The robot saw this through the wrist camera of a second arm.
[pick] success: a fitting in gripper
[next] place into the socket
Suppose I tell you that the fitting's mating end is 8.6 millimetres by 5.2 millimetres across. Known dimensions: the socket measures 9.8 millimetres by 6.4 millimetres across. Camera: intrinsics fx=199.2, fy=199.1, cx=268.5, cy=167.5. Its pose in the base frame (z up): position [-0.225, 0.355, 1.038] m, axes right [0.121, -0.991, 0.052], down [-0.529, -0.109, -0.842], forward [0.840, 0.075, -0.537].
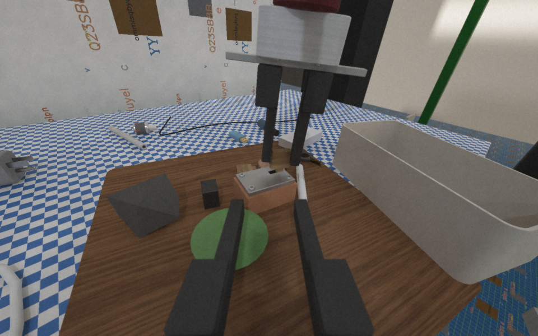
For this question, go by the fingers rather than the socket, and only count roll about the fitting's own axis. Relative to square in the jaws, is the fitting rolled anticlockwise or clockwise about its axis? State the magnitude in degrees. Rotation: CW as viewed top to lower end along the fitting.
Can't tell exactly from this view: probably between 17° anticlockwise and 75° anticlockwise. A closer look or another angle would help.

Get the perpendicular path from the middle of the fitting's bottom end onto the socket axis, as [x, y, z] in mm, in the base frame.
[1.8, 7.0, 0.0]

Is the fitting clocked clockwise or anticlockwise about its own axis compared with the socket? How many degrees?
Can't tell exactly from this view: somewhere between 22° clockwise and 36° anticlockwise. A closer look or another angle would help.

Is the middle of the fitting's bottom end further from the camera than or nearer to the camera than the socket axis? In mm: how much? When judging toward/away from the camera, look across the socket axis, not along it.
nearer, 2.1 mm

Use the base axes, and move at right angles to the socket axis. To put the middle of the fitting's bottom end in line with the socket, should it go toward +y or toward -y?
+y

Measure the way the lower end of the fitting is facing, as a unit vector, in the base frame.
[0.01, 0.06, -1.00]

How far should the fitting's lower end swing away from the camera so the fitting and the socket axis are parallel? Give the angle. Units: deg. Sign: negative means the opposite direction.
-1

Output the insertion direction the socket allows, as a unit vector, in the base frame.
[0.00, 0.00, -1.00]

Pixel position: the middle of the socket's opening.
(272, 171)

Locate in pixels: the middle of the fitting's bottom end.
(278, 170)

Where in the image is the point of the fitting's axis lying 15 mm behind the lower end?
(280, 159)

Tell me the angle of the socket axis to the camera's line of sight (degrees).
56°

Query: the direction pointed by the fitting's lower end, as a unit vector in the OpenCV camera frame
[-0.11, 0.83, 0.55]

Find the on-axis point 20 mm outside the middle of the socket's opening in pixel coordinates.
(273, 157)

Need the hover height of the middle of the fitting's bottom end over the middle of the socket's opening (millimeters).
4.0 mm

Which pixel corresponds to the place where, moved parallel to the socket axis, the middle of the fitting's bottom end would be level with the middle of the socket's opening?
(278, 173)
